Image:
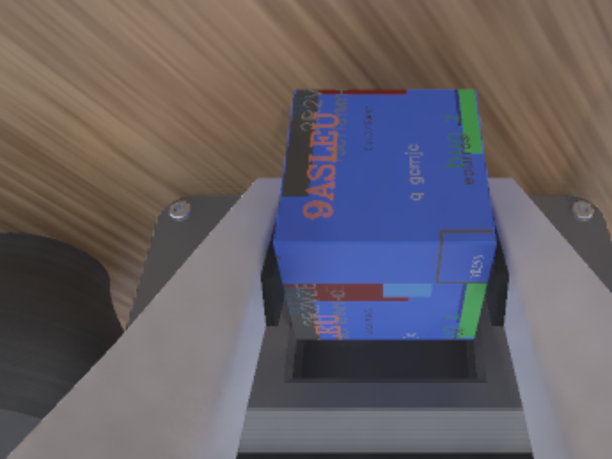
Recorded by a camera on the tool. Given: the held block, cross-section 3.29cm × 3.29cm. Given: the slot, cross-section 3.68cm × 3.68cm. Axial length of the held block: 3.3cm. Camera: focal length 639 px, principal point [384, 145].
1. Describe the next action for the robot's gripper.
It's lined up and straight, so push it straight in.
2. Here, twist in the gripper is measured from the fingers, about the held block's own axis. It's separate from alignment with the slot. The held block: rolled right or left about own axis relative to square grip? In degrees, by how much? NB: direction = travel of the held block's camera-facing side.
0°
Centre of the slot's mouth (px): [384, 291]
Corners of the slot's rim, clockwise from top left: [306, 221], [463, 221], [478, 375], [291, 375]
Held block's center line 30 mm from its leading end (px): [384, 168]
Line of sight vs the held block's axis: 31°
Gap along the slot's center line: 12 mm
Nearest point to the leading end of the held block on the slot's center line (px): [384, 262]
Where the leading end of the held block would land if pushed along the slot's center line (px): [384, 291]
